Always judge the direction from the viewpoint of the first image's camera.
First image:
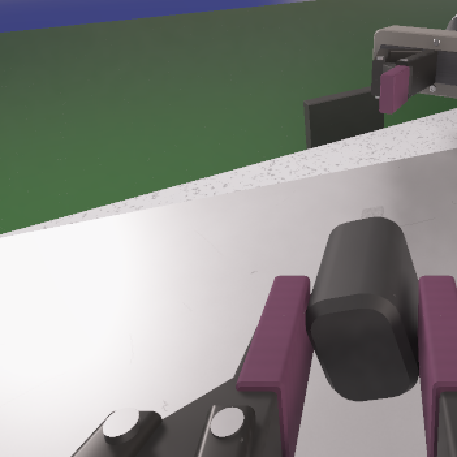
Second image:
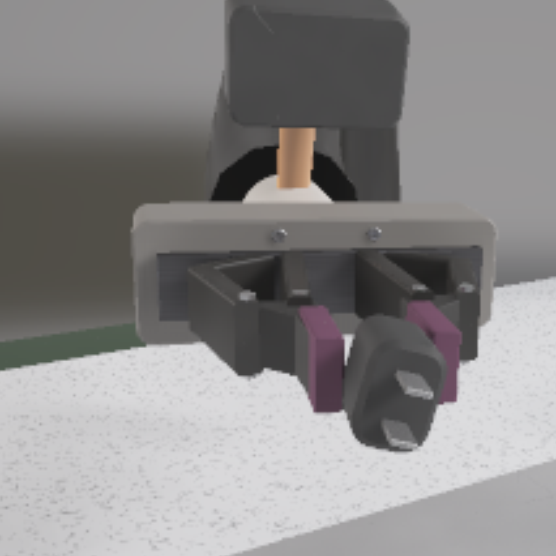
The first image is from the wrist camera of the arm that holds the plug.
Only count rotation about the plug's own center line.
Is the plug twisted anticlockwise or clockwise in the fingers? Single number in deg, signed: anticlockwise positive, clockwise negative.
16

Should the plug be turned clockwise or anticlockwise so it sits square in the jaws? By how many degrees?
16° clockwise

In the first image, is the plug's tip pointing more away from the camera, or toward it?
Away
